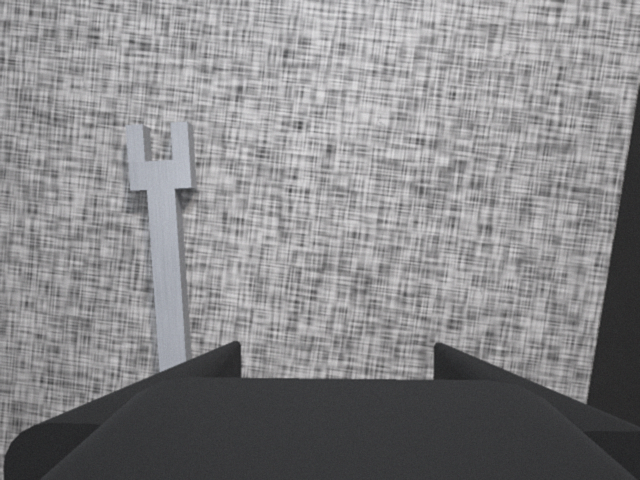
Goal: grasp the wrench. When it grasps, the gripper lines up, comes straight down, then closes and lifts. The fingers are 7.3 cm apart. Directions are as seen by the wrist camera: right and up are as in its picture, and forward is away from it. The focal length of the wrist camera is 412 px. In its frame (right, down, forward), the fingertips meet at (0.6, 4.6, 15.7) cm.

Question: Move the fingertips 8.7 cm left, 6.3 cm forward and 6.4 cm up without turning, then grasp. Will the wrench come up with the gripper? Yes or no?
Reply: Yes

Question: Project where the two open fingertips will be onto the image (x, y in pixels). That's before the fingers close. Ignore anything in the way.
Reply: (100, 206) and (235, 205)

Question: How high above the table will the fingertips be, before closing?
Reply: 0.4 cm

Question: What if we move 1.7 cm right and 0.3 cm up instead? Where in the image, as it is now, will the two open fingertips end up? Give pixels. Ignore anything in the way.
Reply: (285, 354) and (478, 356)

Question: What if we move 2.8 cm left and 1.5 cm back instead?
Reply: (153, 373) and (363, 375)

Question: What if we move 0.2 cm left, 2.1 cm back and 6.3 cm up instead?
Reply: (221, 191) and (443, 189)

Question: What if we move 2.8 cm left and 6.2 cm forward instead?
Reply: (211, 327) and (348, 327)

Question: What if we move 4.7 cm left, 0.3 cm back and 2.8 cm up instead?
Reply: (114, 288) and (308, 289)

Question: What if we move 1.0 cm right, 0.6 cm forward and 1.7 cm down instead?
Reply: (269, 399) and (455, 401)

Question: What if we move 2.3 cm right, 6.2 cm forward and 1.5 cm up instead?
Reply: (306, 299) and (445, 300)
